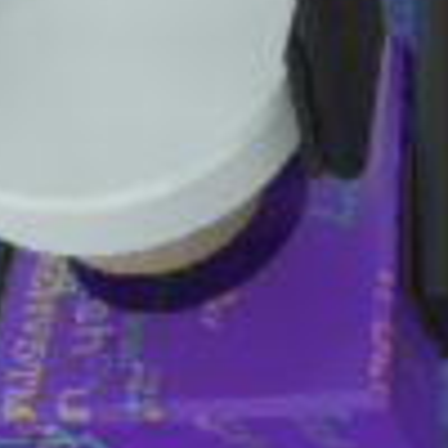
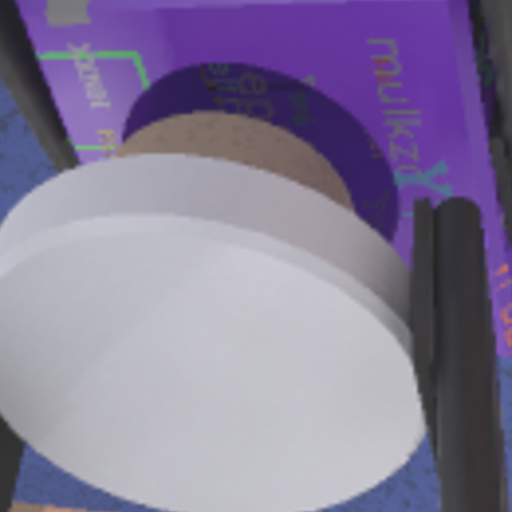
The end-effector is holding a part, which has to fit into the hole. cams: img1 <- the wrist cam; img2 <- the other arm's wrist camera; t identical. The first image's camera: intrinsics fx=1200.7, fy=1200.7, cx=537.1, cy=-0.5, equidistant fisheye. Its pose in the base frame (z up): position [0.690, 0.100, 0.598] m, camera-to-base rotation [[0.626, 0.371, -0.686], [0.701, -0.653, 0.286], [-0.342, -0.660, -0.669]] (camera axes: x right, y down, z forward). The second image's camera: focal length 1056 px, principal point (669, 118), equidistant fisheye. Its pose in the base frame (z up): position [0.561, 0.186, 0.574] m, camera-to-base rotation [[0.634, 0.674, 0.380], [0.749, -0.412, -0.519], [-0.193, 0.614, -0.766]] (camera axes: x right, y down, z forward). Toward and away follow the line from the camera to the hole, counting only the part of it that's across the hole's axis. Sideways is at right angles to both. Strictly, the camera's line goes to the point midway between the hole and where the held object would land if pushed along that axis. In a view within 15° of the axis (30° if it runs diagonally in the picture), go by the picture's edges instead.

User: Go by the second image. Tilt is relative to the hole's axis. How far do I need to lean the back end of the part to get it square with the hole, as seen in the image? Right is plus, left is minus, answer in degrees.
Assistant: -9°

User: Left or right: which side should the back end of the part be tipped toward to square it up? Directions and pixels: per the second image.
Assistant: Left
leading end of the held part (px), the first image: (152, 174)
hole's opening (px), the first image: (182, 199)
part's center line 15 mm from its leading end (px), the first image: (121, 89)
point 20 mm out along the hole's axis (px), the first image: (114, 87)
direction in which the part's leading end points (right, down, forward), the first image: [-0.01, 0.71, 0.70]
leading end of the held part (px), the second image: (226, 216)
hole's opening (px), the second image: (256, 185)
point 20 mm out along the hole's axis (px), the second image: (197, 323)
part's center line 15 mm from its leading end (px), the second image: (206, 324)
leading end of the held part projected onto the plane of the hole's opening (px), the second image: (241, 185)
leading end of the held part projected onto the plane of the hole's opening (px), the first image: (168, 200)

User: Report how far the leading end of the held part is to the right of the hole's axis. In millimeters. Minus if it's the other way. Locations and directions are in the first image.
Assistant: -1.5

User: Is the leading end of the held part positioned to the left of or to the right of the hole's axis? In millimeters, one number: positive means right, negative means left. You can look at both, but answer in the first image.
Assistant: -1.5

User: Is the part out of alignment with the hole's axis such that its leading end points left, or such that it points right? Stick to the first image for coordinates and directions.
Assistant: left

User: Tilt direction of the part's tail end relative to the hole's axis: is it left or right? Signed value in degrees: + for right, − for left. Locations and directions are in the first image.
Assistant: +7

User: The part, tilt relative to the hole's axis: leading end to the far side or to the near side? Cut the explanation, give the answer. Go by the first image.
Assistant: far side

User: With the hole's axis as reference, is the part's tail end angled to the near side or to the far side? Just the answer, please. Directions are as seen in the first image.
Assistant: near side
